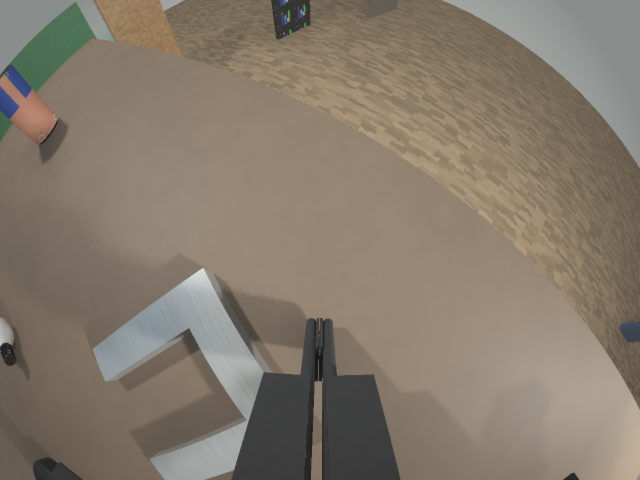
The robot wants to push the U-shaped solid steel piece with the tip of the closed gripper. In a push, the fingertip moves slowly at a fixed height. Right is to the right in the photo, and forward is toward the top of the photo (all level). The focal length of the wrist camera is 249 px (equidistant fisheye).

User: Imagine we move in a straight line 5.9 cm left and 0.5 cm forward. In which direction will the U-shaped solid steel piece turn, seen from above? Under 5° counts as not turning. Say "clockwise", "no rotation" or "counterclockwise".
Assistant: counterclockwise

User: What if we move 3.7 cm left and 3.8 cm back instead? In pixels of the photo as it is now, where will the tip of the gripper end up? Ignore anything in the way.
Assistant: [243, 404]
